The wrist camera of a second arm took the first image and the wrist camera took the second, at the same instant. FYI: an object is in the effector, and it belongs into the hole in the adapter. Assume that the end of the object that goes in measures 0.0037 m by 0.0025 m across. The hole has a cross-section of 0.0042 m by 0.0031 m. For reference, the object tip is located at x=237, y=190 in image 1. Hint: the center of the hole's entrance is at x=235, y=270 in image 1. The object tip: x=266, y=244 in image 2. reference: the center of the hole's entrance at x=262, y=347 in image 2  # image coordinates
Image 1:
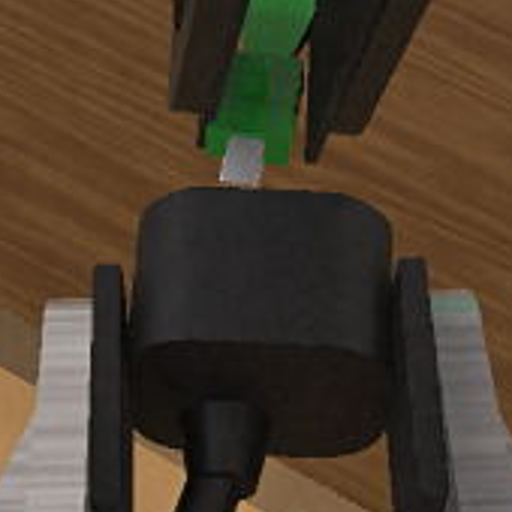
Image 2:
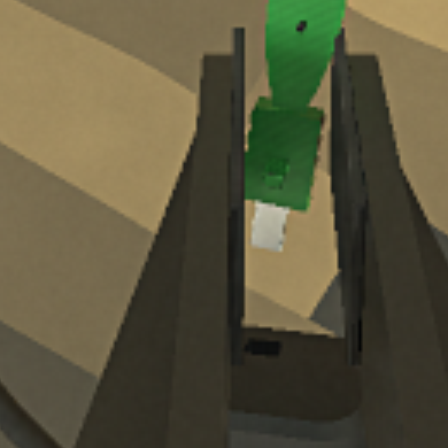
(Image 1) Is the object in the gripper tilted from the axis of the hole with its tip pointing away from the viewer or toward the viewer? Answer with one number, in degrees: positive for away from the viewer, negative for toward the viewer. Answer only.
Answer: -5
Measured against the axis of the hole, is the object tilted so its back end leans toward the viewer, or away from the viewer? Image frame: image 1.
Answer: Away
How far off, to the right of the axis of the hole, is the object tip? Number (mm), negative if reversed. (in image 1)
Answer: -0.3
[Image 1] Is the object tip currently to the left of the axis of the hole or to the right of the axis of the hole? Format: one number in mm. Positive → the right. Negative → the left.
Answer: -0.3
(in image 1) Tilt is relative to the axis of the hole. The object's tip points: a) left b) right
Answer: a
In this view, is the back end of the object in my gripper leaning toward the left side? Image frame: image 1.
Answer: No
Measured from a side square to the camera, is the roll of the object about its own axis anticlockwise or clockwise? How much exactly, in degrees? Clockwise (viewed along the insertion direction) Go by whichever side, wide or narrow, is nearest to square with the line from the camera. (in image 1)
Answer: Unclear from this view: probably between 16° clockwise and 14° anticlockwise. I'd look again from closer, or from another side.
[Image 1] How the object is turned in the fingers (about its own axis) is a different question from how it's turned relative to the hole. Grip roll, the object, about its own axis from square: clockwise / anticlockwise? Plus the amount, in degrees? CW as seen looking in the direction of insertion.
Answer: Unclear from this view: probably between 17° clockwise and 14° anticlockwise. I'd look again from closer, or from another side.
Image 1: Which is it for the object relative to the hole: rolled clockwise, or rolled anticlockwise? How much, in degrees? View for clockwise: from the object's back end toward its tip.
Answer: Can't tell exactly from this view: probably between 5° clockwise and 26° anticlockwise. I'd look again from closer, or from another side.
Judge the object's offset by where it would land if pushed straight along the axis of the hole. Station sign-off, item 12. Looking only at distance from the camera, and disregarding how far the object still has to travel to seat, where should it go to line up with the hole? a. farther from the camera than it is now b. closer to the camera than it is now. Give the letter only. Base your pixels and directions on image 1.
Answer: b
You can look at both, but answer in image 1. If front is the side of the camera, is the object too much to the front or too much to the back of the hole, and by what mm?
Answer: Too much to the back, 3.4 mm.
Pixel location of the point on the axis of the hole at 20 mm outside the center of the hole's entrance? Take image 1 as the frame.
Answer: x=246, y=99
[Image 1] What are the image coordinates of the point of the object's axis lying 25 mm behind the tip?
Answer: x=277, y=15
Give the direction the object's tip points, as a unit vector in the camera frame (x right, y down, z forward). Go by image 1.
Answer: [-0.16, 0.83, -0.53]
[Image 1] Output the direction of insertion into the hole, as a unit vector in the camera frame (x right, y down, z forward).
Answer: [-0.05, 0.88, -0.47]
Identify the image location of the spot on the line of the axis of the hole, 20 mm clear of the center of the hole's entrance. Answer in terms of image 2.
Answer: x=267, y=193
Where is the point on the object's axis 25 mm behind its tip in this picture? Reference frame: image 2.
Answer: x=300, y=42
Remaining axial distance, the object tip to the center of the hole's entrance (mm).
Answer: 11.6 mm
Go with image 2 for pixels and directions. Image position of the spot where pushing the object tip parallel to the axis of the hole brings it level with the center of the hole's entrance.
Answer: x=264, y=330
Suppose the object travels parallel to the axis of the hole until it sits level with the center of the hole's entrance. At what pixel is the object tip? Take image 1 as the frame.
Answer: x=231, y=291
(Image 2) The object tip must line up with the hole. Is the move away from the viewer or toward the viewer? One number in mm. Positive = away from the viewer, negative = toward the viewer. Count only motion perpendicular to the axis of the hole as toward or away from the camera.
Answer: -3.4
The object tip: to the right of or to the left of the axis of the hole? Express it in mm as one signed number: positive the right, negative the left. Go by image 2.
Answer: +0.1
